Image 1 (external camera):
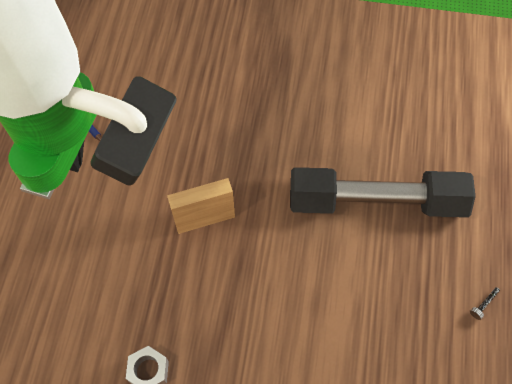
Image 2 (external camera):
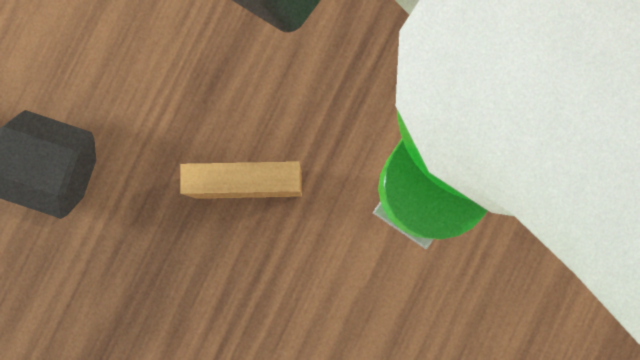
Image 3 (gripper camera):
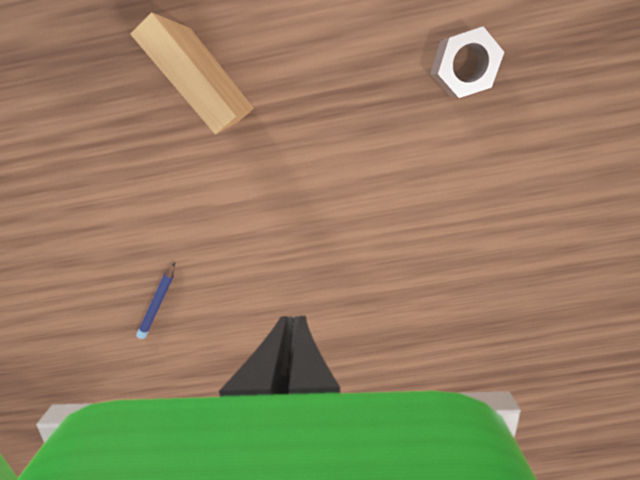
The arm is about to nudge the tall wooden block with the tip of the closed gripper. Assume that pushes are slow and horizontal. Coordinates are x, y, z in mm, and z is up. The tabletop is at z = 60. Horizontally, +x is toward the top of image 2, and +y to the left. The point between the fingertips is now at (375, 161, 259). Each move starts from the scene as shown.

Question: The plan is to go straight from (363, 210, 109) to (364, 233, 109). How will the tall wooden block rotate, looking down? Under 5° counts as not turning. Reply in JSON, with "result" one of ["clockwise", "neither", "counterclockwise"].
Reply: {"result": "neither"}

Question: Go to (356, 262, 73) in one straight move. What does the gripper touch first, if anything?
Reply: The tall wooden block

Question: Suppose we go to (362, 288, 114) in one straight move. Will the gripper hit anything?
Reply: Yes.
